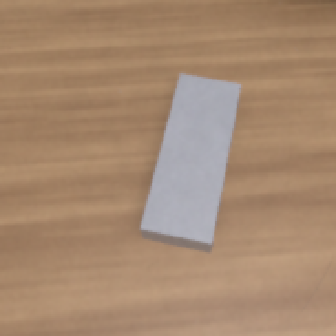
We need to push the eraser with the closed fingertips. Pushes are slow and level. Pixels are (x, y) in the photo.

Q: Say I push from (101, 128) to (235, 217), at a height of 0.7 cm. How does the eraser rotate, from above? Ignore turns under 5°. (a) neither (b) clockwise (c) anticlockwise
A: c
